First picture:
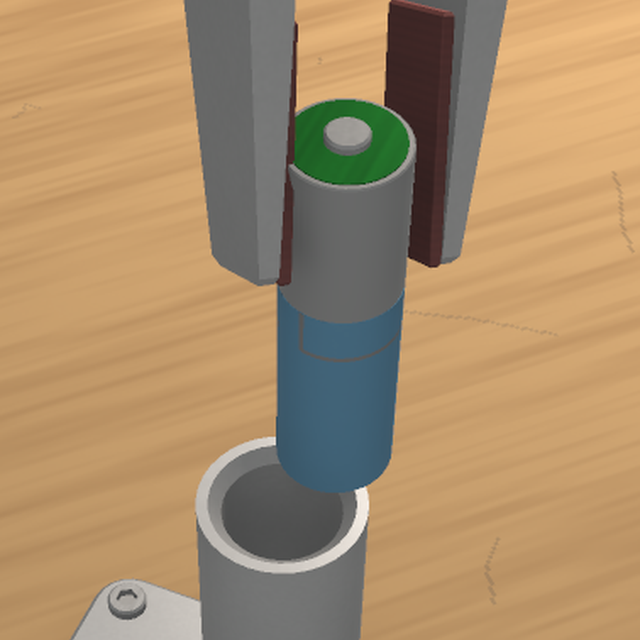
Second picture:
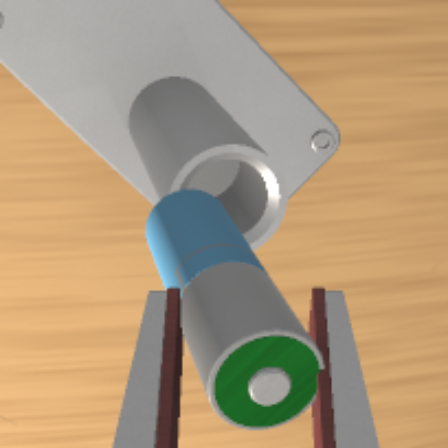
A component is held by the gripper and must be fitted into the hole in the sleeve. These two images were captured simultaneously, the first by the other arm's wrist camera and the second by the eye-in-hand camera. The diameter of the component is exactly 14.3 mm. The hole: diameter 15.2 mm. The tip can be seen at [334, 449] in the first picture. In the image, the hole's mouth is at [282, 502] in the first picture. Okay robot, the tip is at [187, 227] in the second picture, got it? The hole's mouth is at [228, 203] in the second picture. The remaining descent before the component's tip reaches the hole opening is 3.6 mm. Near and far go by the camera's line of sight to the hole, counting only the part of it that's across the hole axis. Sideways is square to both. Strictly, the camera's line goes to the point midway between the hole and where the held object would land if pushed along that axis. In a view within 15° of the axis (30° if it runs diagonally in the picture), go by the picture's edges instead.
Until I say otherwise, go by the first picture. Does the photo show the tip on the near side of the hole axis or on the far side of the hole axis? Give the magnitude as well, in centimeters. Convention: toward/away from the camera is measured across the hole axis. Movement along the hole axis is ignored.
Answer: 0.57 cm to the far side
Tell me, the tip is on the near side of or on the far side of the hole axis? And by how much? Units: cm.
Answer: 0.57 cm to the far side
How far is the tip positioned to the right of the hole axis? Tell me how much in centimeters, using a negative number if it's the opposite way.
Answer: 0.62
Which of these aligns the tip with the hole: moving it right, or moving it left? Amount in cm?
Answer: 0.62 cm left
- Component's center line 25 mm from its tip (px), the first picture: [339, 309]
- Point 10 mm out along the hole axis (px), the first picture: [282, 451]
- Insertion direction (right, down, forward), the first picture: [-0.01, 0.60, 0.80]
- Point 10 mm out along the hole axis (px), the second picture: [242, 223]
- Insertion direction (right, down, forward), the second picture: [-0.25, -0.18, 0.95]
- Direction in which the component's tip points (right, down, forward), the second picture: [-0.25, -0.18, 0.95]
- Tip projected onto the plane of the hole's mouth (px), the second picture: [183, 220]
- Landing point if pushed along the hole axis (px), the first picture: [333, 467]
